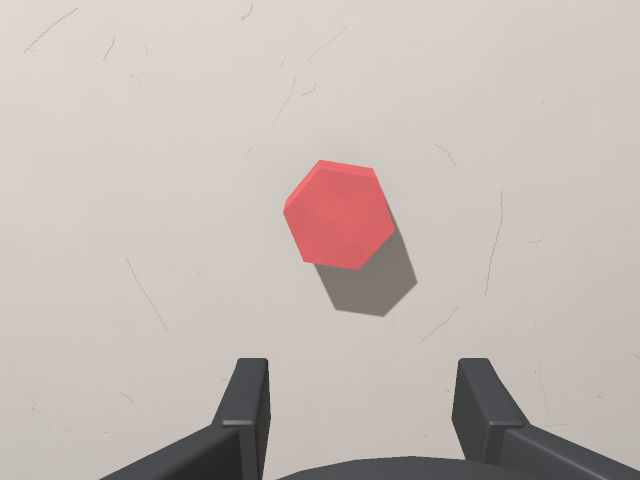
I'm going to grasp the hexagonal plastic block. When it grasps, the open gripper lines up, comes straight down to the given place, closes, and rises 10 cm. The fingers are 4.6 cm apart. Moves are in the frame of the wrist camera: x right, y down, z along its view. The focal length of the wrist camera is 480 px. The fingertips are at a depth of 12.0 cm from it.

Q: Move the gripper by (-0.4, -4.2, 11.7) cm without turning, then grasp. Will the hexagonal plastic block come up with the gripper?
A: No
